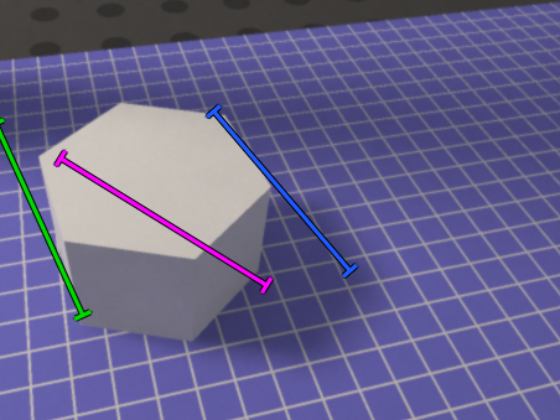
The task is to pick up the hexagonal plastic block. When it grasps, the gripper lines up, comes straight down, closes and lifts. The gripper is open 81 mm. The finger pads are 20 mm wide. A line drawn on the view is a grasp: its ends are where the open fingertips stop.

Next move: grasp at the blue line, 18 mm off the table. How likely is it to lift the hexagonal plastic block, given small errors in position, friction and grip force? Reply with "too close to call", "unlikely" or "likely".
unlikely
